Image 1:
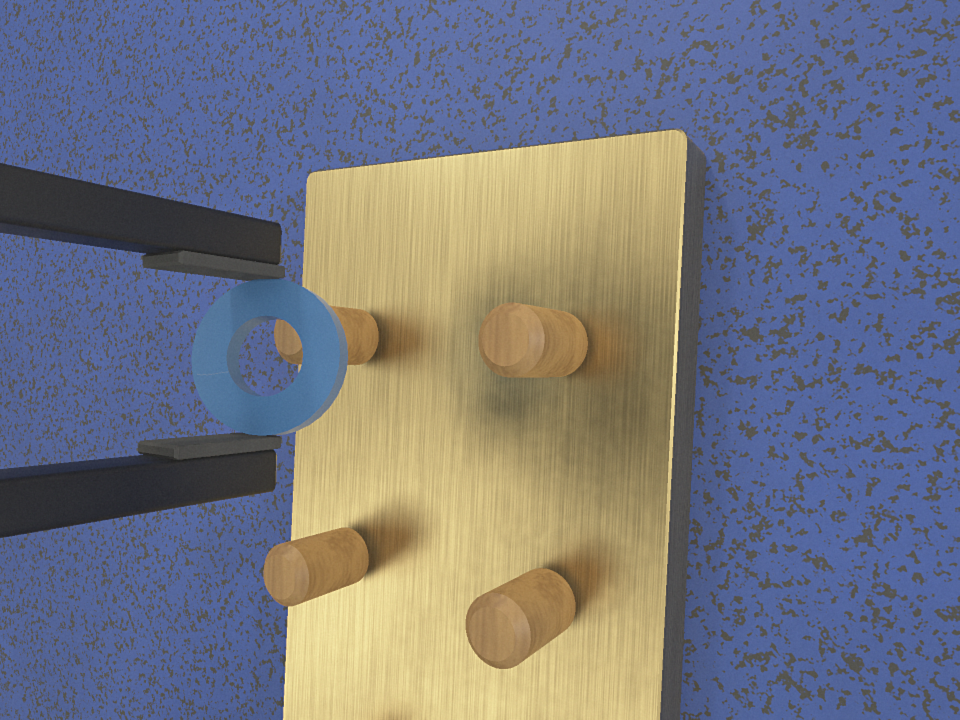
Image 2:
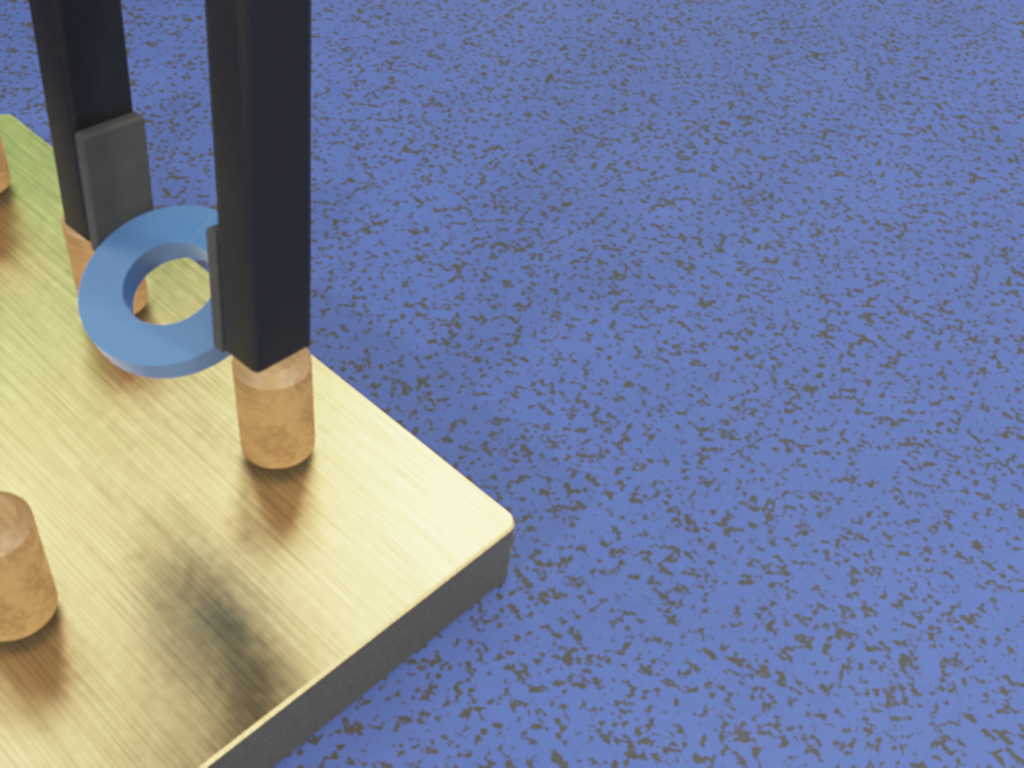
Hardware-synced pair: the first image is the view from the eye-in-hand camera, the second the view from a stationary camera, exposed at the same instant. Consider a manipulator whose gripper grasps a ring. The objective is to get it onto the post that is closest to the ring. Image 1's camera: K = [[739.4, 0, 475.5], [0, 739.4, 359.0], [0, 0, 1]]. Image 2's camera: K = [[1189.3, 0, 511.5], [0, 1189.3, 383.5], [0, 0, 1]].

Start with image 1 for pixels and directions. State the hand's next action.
Swing the ring's tail end 5.7° down in the image and 20.7° away from the camera, pivoting on its leading end. Move the ring 5.3 mm up in the image and 12.6 mm away from the camera. Then push it straight on.
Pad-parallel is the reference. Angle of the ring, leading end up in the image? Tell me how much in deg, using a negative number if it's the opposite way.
-5.4
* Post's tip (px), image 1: (289, 332)
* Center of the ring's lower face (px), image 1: (275, 358)
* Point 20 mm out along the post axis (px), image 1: (213, 327)
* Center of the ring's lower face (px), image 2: (179, 297)
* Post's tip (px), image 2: (271, 353)
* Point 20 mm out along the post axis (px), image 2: (264, 261)
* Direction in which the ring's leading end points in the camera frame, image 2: [0.09, 0.44, 0.89]
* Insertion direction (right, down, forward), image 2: [-0.08, 0.71, 0.70]
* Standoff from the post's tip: 16.0 mm
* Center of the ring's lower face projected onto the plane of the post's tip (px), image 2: (190, 371)
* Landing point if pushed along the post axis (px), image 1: (333, 360)
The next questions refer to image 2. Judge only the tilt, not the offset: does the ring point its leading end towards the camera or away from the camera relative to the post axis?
Away
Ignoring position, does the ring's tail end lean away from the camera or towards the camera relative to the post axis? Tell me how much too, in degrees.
16.3° towards
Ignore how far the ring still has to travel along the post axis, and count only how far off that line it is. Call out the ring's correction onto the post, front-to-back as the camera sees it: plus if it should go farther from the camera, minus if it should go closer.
+2.3 mm
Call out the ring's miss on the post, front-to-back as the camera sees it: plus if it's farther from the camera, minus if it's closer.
-2.3 mm
